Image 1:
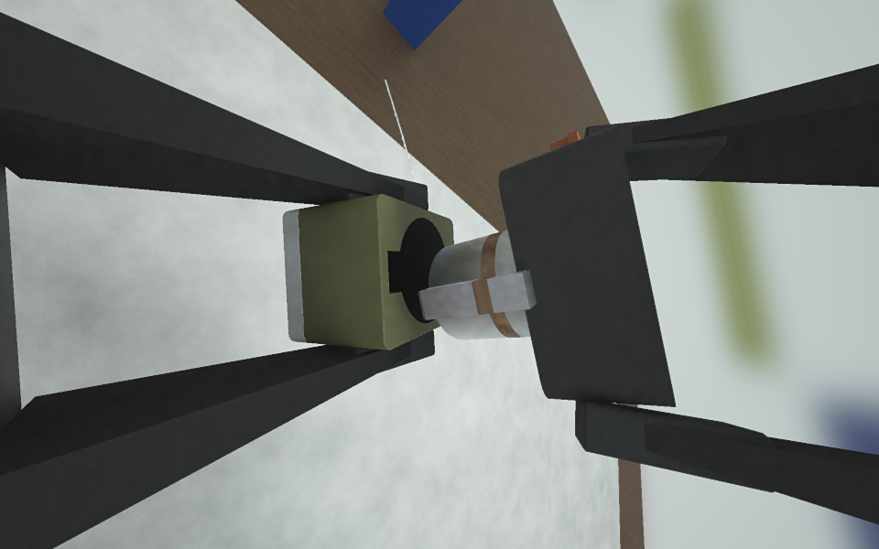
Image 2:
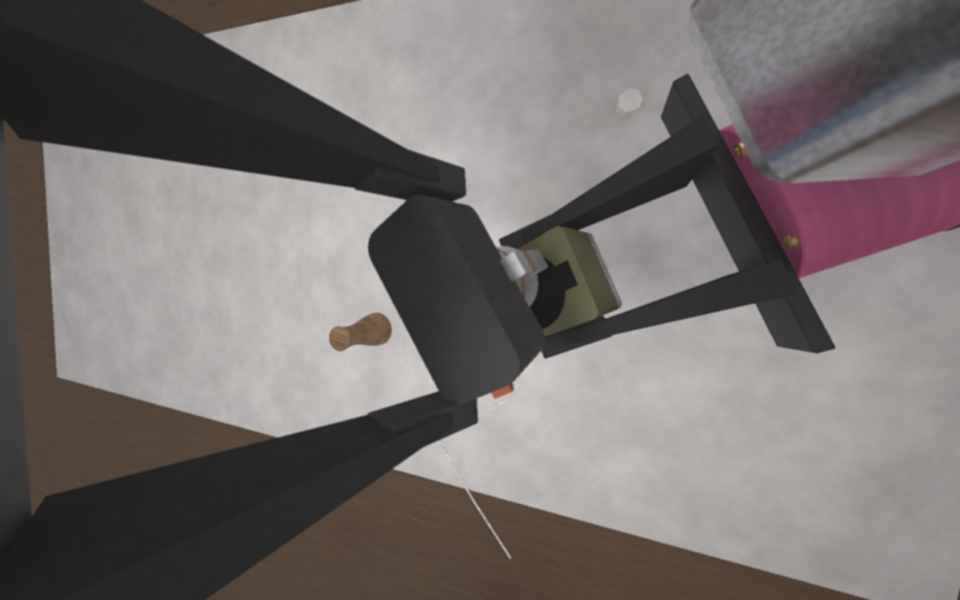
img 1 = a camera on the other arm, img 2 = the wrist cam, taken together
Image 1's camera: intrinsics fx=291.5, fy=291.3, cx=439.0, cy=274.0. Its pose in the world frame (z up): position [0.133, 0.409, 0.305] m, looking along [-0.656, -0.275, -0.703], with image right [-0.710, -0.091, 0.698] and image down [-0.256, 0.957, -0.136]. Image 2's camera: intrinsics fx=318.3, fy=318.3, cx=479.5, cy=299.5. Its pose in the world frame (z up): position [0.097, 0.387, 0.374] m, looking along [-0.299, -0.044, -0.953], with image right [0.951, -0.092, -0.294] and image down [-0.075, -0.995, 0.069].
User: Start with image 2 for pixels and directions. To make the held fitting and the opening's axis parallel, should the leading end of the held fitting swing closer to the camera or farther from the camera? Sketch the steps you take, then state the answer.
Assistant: If it were straight, the held fitting would be seen about 34° from end-on
It's seen about 23° from end-on
Its tail end leans 34 - 23 = 11° closer to the camera, so its leading end points farther from the camera
Answer: Closer

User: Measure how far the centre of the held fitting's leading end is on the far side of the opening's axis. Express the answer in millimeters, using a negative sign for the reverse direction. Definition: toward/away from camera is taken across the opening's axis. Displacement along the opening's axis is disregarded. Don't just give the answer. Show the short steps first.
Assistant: Image 2: leading end at (504, 282), opening at (528, 292)
Image 1: leading end at (455, 292), opening at (427, 270)
Let g be the gap along the axis, d the offset away from image 2's camera, and s the offset downward in image 2
s ≈ -5.7 mm
In image 2 it looks 9.4 mm out along the axis: 0.5 g + 0.87 d + 0.04 s = 9.4
In image 1 it looks 8.7 mm out along the axis: 0.89 g + 0.43 d + 0.13 s = 8.7
Solving: g = 7.3 mm, d = 6.9 mm
Answer: 6.9

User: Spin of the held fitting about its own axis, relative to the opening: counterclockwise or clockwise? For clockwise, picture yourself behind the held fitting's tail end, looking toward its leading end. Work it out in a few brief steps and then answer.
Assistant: Across its leading end, its midline runs from (488, 253) to (520, 311)
Matched to the opening, that would run from (490, 251) to (518, 312)
So it's rolled about 5° counterclockwise
Answer: Counterclockwise

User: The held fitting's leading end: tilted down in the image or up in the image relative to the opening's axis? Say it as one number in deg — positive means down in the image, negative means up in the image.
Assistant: -5

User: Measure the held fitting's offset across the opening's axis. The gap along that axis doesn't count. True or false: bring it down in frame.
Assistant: True

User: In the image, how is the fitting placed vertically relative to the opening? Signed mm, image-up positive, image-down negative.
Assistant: +5.7 mm
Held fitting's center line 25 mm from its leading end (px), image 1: (532, 280)
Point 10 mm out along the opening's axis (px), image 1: (456, 269)
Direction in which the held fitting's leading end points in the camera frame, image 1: [-0.81, 0.17, 0.56]
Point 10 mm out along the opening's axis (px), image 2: (516, 294)
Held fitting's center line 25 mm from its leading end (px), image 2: (477, 290)
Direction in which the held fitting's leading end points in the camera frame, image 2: [0.44, -0.16, 0.88]
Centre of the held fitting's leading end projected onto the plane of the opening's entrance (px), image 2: (513, 281)
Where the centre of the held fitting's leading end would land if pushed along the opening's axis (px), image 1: (435, 292)

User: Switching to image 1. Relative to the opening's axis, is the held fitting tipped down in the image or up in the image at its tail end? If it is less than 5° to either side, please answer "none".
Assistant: Up

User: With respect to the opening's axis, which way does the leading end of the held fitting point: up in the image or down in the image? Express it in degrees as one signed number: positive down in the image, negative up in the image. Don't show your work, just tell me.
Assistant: 8

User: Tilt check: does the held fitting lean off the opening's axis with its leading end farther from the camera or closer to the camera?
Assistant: Farther

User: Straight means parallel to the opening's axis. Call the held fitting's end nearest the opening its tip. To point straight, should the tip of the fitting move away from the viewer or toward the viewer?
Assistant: toward
